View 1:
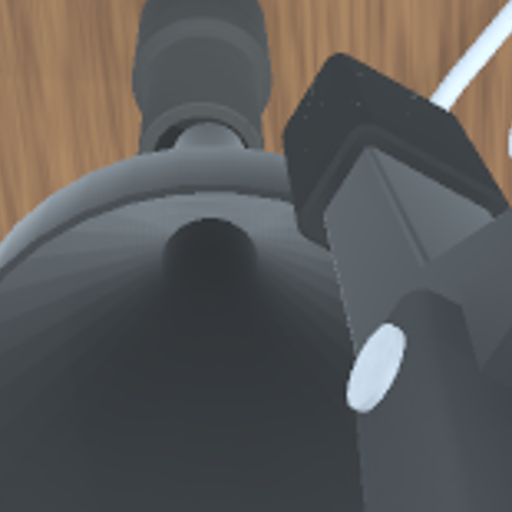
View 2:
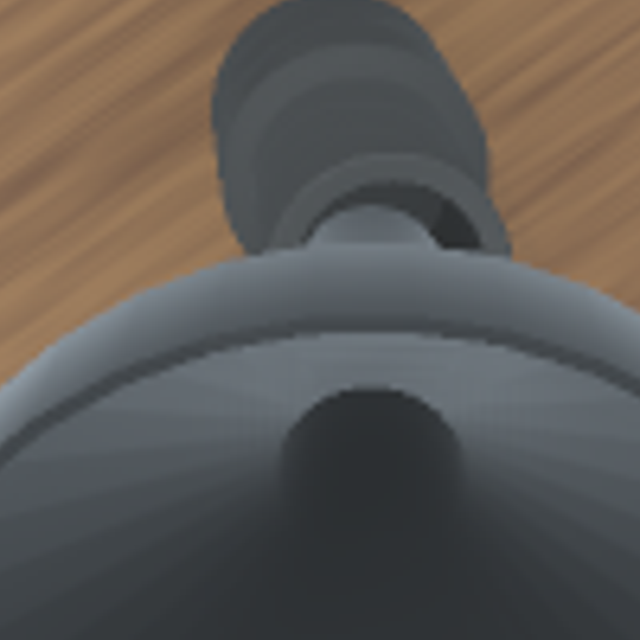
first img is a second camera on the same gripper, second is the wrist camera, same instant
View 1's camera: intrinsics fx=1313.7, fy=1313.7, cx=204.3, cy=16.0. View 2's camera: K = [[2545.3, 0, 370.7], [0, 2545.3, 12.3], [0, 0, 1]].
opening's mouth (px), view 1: [201, 162]
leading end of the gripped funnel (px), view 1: [208, 157]
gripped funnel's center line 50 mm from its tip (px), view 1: [210, 308]
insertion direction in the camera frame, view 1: [0.00, -0.33, 0.94]
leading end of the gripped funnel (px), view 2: [371, 272]
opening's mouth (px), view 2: [390, 274]
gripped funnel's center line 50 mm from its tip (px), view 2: [371, 561]
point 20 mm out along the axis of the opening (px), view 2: [419, 356]
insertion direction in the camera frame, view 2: [-0.09, -0.18, 0.98]
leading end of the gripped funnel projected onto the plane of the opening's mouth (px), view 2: [370, 270]
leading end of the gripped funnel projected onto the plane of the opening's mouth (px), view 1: [208, 155]

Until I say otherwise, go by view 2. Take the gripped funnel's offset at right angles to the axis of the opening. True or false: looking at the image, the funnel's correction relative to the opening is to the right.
True

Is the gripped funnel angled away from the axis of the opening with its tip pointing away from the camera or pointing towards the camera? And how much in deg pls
towards, 1 degree

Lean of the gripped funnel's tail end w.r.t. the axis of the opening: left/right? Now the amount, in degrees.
left, 6 degrees

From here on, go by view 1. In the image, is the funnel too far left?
No

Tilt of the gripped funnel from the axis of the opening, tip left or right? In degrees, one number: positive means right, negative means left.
0
